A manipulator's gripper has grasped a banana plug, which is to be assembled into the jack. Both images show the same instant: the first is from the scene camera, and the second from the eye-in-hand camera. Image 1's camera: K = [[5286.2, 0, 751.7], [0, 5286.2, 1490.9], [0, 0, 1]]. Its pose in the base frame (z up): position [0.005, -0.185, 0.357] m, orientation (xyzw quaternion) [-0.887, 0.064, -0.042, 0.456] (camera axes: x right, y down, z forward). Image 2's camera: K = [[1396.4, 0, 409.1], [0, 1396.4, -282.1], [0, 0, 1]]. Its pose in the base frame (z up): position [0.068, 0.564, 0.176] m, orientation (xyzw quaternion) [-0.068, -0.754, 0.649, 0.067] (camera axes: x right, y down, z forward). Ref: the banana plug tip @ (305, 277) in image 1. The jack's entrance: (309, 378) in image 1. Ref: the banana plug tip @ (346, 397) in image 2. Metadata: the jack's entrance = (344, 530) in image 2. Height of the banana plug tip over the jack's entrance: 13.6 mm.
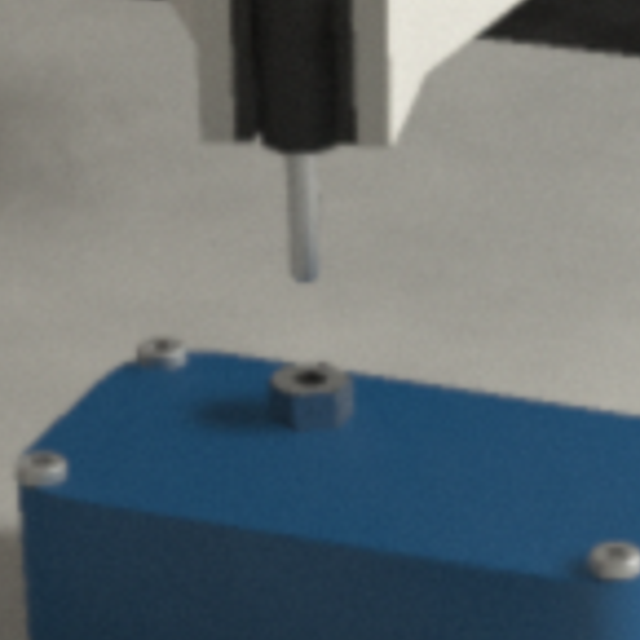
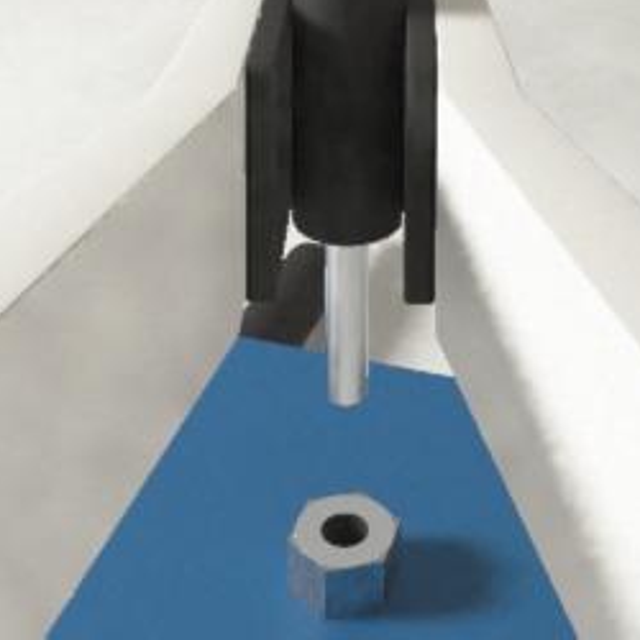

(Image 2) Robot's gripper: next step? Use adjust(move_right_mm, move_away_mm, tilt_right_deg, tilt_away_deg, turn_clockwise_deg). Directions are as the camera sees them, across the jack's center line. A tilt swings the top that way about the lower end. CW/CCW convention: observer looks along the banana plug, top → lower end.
adjust(0.0, -0.1, 0, 0, 0)
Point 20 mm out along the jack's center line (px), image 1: (304, 229)
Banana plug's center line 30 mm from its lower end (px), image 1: (297, 45)
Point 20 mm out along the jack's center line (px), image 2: (346, 335)
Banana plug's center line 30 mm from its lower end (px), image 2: (349, 93)
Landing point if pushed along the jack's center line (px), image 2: (345, 529)
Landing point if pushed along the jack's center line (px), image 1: (309, 379)
